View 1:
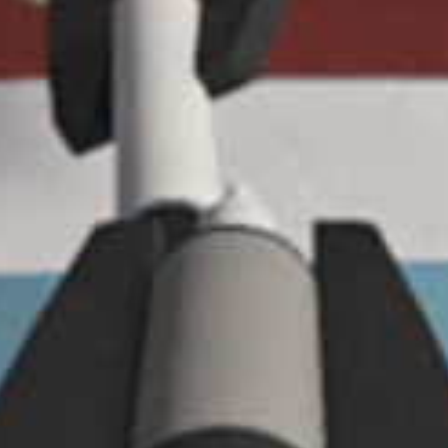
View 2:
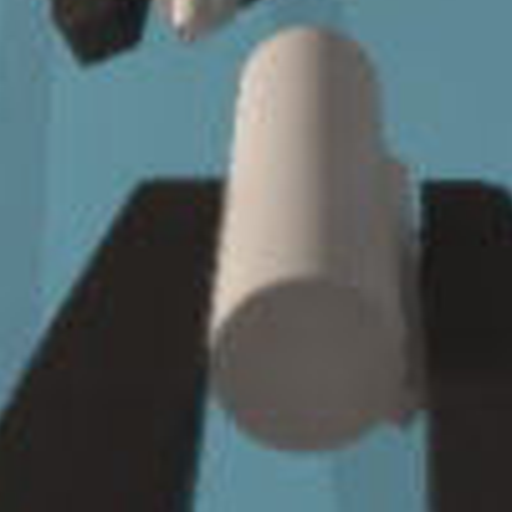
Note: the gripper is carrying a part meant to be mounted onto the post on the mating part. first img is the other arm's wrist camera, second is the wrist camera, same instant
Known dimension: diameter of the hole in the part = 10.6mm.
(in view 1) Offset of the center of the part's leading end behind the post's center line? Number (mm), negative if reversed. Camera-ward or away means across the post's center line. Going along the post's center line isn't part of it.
9.2
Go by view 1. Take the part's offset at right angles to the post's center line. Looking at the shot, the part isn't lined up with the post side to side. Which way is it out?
Left
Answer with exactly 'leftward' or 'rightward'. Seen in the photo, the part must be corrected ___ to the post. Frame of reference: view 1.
rightward
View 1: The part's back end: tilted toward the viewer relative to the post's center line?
yes
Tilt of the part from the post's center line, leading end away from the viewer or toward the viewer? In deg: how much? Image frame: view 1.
away, 8.2°
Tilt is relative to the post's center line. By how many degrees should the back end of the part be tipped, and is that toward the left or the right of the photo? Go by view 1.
6.9°, toward the right.
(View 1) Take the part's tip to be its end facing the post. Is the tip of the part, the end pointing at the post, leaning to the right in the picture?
Yes
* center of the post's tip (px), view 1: (237, 192)
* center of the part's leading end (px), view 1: (169, 235)
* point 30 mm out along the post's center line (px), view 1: (242, 69)
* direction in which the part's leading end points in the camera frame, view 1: [0.11, 0.51, -0.85]
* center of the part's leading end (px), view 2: (310, 91)
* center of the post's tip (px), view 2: (190, 33)
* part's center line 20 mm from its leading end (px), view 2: (309, 185)
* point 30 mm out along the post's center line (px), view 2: (151, 232)
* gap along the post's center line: 3.4 mm
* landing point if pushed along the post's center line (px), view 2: (311, 72)
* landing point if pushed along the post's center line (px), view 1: (167, 253)
